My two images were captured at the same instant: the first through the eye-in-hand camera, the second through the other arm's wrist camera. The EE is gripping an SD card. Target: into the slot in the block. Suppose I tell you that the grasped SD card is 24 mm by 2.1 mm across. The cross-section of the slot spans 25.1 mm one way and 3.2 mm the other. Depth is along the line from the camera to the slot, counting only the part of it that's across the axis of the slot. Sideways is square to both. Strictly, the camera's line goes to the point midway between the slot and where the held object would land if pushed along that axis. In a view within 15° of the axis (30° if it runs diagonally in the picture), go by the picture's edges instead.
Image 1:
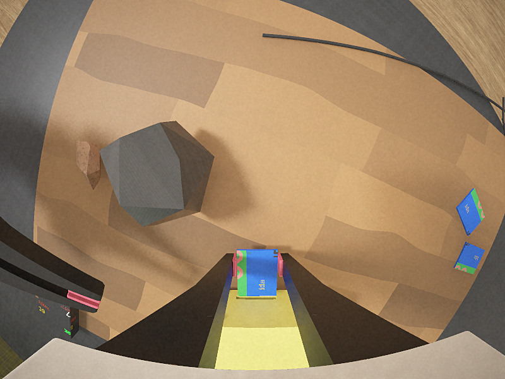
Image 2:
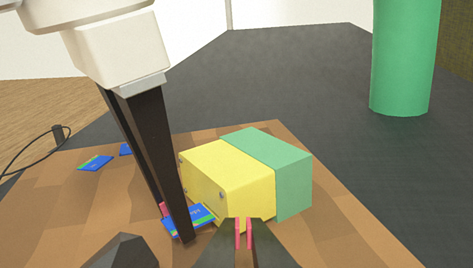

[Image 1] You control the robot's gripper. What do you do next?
Shift the SD card 0.5 mm to the left and 0.7 mm further from the camera. Then slide it straight in.

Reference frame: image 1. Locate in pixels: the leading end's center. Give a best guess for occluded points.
(257, 295)

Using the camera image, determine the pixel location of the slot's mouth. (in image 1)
(256, 297)

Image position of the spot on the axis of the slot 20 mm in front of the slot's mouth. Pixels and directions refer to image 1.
(256, 270)

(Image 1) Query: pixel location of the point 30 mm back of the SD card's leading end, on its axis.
(257, 252)

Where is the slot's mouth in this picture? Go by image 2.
(210, 210)

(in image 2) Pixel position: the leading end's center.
(207, 210)

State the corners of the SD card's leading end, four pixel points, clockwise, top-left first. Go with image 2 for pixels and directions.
(199, 202), (215, 217), (215, 219), (200, 204)

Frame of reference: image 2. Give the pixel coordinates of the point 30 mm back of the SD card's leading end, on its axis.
(169, 227)

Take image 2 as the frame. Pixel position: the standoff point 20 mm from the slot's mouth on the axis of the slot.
(185, 221)

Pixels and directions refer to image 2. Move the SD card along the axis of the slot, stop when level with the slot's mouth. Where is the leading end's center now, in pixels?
(210, 209)

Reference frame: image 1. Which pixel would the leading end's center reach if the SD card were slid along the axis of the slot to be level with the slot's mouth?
(257, 298)
